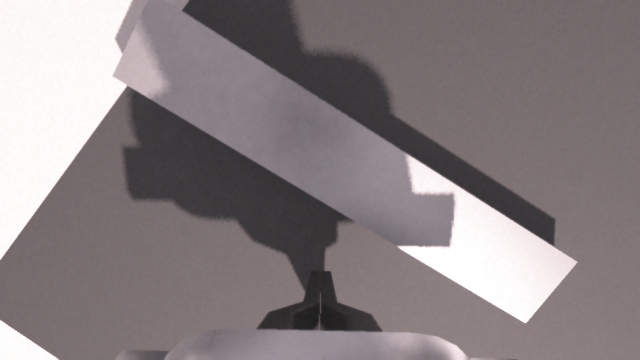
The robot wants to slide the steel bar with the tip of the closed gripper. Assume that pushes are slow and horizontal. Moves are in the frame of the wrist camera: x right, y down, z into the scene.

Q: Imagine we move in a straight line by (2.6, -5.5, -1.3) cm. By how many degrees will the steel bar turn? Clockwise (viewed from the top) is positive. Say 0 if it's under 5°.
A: -19
